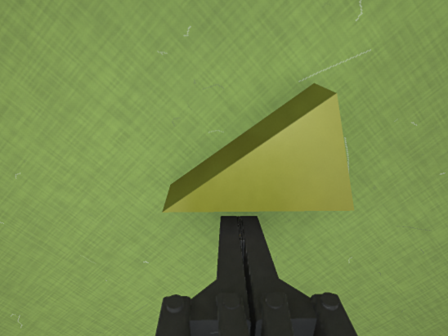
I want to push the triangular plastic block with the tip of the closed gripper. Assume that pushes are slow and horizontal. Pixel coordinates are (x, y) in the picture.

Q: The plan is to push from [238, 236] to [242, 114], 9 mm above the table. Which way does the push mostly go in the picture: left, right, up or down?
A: up

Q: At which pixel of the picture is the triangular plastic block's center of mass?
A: [275, 164]

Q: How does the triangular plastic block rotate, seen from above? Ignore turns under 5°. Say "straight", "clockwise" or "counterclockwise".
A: clockwise
